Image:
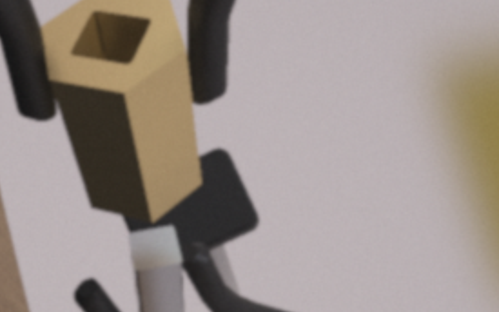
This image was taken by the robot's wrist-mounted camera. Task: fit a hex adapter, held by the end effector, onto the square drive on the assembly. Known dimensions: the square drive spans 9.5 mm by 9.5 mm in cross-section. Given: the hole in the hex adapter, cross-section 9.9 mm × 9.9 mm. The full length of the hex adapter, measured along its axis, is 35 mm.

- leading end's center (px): (140, 171)
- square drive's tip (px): (154, 247)
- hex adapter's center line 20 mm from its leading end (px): (125, 101)
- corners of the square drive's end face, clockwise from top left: (127, 233), (173, 225), (182, 262), (135, 271)
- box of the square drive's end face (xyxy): [127, 225, 182, 271]
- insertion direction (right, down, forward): [0.06, 0.60, 0.80]
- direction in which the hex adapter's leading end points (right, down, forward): [0.12, 0.51, 0.85]
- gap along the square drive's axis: 19.5 mm
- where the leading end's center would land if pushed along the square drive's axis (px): (147, 234)
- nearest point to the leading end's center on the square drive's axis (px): (149, 184)
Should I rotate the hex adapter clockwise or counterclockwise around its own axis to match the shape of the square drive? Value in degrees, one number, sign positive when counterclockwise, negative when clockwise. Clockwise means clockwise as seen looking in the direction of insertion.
30
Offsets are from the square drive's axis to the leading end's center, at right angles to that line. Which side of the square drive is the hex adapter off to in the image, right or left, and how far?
Left, 1.3 mm
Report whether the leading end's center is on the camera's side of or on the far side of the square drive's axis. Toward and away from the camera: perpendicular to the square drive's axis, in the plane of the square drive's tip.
far side
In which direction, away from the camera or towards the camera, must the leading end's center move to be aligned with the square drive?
towards
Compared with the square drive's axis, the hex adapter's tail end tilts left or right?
left
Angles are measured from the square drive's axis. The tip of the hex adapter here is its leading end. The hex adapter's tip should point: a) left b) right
a
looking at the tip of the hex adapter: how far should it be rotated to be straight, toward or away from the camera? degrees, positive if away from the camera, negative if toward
-6°
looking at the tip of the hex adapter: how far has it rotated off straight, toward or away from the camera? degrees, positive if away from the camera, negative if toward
+6°
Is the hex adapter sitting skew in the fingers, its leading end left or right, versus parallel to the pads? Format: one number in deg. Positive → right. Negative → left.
4
